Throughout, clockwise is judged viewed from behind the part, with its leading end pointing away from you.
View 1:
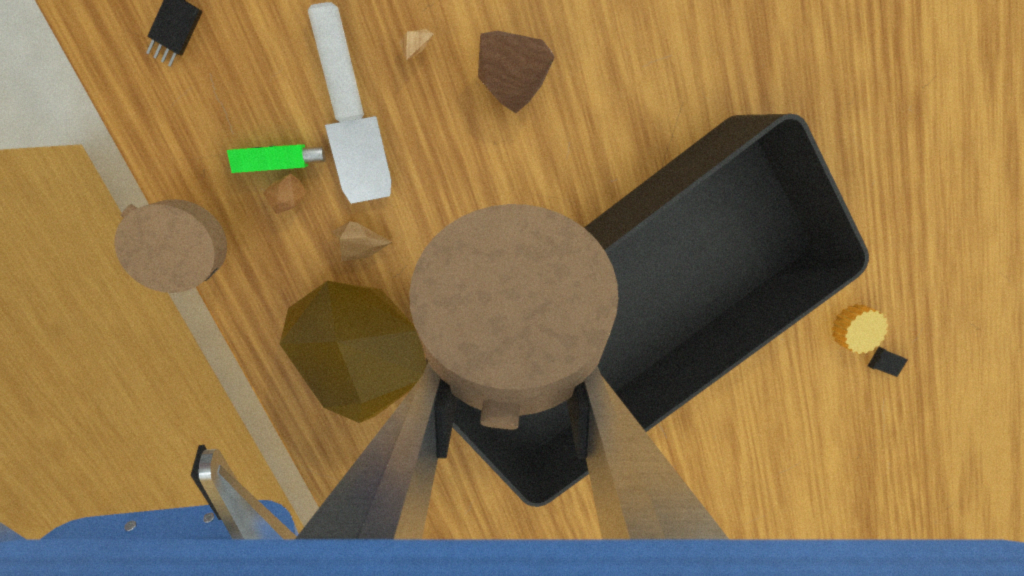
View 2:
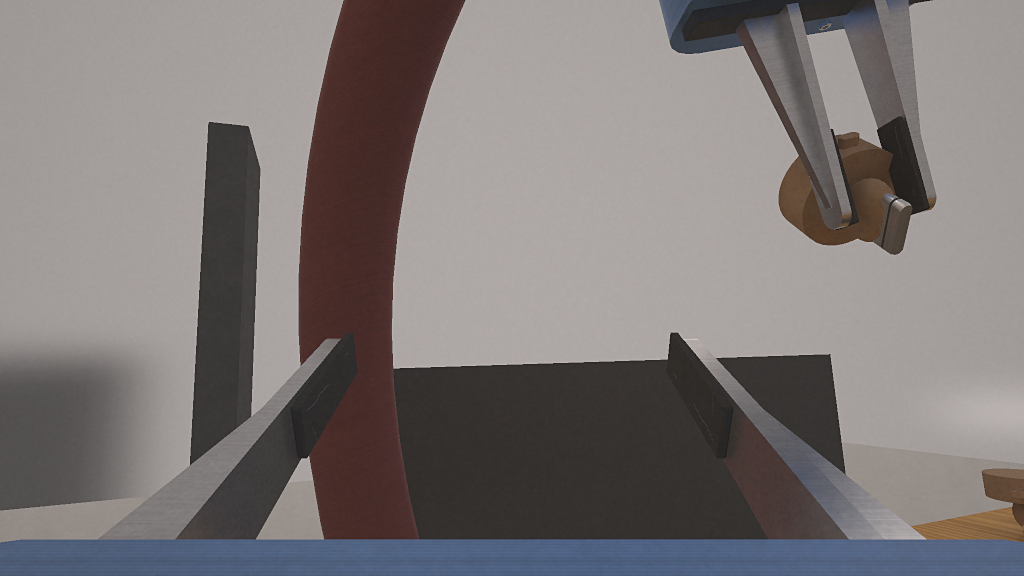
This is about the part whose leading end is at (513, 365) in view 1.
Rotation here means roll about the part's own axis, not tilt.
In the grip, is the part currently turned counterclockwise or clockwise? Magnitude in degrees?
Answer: 7 deg clockwise
